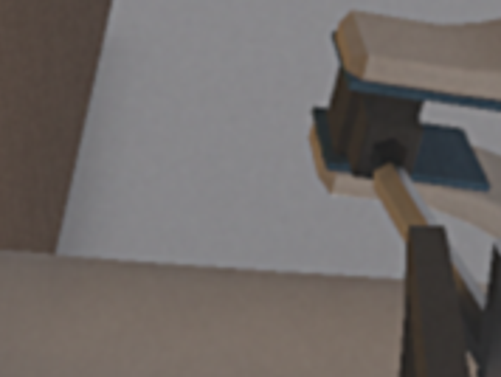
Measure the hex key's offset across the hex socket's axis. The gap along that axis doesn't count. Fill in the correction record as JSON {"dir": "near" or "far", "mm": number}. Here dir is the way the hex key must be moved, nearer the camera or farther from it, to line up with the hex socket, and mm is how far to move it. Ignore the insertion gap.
{"dir": "near", "mm": 1.5}
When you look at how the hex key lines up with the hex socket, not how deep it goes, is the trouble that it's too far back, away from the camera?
Yes
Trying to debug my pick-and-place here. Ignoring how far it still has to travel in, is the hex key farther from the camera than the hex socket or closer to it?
Farther
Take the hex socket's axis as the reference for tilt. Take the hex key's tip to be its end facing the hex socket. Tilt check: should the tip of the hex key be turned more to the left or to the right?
right
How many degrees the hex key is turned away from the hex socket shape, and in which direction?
8° counterclockwise
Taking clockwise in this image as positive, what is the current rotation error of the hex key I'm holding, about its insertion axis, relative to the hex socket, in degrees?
-8°
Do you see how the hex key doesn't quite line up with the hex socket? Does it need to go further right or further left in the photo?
It needs to go further right.
